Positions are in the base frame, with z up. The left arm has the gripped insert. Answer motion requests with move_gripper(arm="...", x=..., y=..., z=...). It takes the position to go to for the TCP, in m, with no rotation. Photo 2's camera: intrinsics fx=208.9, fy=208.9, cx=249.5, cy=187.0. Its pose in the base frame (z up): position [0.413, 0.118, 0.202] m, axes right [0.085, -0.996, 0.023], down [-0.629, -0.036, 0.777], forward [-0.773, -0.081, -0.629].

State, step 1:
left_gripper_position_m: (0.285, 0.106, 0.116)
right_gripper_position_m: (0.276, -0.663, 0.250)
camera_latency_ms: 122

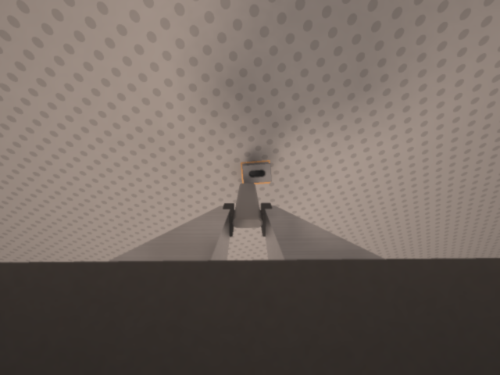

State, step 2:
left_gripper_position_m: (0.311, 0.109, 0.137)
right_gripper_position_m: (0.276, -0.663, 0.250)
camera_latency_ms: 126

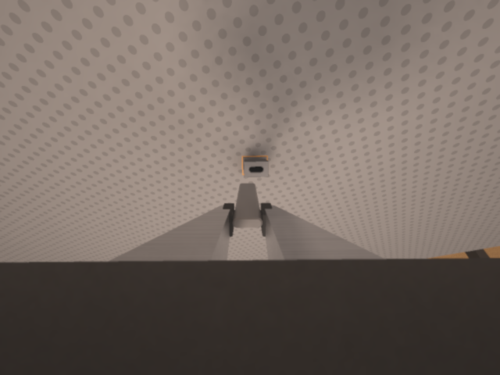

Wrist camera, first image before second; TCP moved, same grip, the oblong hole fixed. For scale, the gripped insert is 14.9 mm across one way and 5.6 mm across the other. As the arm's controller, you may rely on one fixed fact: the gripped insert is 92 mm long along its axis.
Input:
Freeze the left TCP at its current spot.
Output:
move_gripper(arm="left", x=0.311, y=0.109, z=0.137)

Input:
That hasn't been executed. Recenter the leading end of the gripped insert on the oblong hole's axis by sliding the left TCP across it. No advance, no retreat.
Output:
move_gripper(arm="left", x=0.320, y=0.100, z=0.131)
